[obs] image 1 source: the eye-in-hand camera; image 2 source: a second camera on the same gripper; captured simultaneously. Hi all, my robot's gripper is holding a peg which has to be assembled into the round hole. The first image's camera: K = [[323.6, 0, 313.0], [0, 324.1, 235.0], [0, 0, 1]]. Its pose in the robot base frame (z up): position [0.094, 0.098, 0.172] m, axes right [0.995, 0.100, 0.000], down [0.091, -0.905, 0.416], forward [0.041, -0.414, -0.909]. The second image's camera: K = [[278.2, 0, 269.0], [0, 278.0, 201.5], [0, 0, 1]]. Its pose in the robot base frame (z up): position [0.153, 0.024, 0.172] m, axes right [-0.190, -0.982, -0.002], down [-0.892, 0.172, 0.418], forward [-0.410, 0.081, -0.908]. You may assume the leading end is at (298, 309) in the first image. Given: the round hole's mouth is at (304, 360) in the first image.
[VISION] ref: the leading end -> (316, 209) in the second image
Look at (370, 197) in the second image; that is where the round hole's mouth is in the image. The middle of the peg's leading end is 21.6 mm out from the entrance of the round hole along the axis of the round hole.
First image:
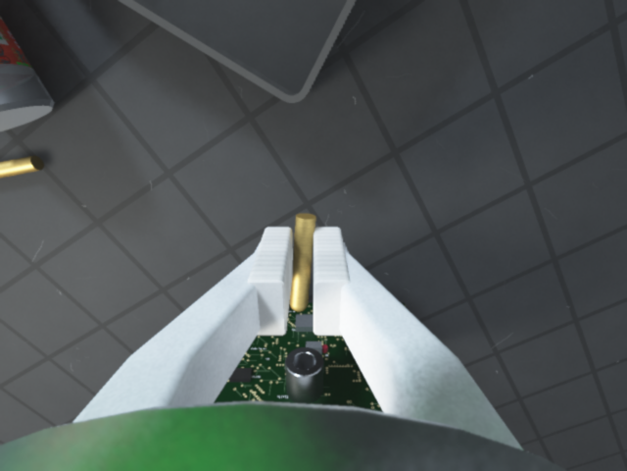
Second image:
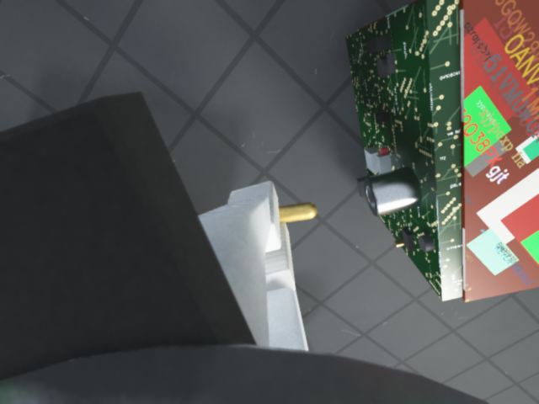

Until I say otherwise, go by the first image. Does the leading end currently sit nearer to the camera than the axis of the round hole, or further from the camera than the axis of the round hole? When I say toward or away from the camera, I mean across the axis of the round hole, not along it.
further

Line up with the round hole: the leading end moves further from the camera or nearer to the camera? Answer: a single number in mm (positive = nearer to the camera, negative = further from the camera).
6.6

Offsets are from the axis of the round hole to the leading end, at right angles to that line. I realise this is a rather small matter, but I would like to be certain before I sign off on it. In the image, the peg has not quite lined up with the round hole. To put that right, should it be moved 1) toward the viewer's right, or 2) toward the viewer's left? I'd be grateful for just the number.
1

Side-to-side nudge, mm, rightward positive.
2.1 mm

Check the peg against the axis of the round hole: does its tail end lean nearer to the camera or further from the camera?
further

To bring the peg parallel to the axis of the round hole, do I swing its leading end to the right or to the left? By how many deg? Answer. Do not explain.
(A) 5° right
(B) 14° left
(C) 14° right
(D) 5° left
A

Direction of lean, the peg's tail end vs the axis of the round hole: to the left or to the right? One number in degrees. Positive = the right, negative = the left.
5
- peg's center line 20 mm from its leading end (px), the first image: (301, 266)
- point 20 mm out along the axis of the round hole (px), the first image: (303, 323)
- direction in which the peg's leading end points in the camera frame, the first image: [-0.09, 0.93, 0.35]
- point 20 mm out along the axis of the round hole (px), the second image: (321, 210)
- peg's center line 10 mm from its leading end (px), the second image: (294, 212)
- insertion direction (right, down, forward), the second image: [0.96, -0.26, -0.12]
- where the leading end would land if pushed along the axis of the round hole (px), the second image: (366, 196)
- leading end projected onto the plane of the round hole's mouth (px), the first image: (299, 349)

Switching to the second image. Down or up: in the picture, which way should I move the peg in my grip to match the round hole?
down

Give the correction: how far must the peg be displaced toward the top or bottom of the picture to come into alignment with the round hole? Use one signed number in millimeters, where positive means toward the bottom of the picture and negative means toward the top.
+0.8 mm
